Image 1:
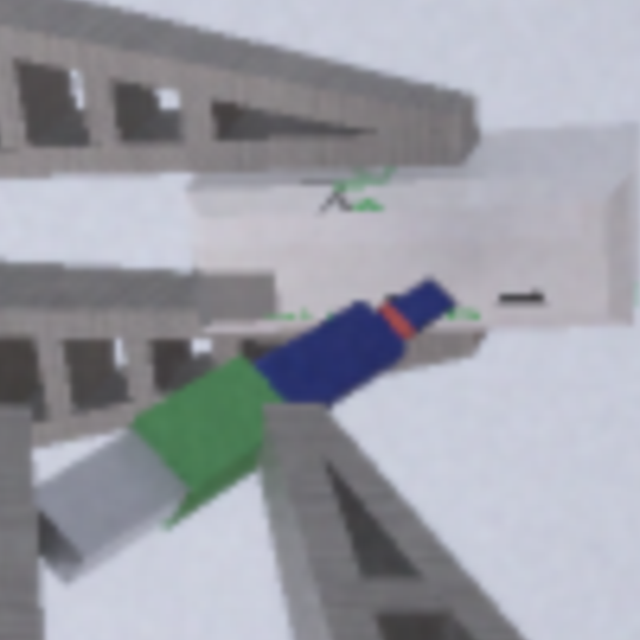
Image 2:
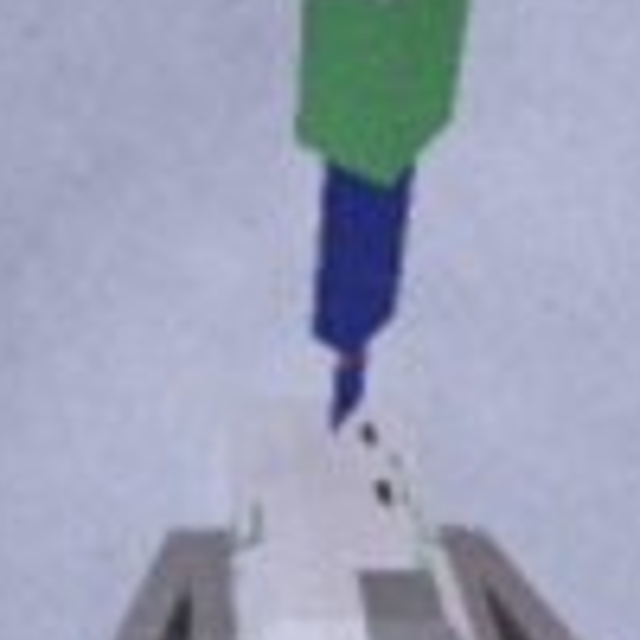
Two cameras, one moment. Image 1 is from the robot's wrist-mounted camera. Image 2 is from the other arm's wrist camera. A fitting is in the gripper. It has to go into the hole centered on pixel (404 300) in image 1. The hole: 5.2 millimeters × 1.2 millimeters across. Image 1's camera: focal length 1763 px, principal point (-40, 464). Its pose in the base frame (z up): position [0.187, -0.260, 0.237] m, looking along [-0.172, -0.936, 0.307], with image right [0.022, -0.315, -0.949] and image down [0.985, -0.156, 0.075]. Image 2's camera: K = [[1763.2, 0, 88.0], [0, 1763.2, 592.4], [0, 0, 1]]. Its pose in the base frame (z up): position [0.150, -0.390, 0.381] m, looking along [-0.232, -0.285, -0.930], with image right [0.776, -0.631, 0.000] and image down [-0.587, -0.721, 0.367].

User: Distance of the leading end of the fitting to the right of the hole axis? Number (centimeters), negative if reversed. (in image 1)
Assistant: 0.32
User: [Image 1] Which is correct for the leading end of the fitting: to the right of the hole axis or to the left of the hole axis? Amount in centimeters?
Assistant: Right, 0.32 cm
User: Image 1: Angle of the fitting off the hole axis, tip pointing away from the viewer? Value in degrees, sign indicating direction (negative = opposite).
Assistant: -9
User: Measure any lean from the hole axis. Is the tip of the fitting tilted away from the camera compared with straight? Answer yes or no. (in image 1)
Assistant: no
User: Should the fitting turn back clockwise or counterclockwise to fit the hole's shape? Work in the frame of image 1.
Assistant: counterclockwise
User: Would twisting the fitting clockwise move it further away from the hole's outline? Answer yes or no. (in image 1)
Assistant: Yes
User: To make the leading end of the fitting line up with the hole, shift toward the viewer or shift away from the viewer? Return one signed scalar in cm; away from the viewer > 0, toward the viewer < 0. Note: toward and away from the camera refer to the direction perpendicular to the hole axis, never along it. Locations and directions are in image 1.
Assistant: 0.44
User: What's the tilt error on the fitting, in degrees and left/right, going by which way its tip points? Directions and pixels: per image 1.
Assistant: 24° right
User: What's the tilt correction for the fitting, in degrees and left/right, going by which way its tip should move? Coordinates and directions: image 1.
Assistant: 24° left
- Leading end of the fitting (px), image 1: (443, 291)
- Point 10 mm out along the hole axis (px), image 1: (388, 343)
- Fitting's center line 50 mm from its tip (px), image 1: (92, 511)
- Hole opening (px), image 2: (383, 492)
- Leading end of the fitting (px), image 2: (344, 418)
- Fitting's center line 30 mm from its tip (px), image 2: (374, 123)
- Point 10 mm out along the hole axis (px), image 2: (391, 374)
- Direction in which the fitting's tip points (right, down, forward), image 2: [0.05, 0.57, 0.82]
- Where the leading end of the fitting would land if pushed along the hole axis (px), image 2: (341, 467)
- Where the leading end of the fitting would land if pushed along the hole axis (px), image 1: (449, 273)
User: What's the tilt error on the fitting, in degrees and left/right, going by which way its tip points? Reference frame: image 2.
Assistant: 2° left
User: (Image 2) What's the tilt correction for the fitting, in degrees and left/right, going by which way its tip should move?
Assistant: 2° right
